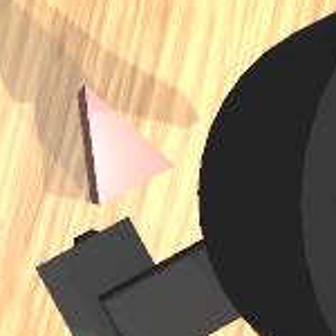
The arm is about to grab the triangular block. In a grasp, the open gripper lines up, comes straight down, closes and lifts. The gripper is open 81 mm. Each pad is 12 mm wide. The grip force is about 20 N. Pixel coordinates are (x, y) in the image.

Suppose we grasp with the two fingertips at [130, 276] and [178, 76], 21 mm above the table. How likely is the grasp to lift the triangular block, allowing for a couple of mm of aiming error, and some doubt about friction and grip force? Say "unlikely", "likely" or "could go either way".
could go either way
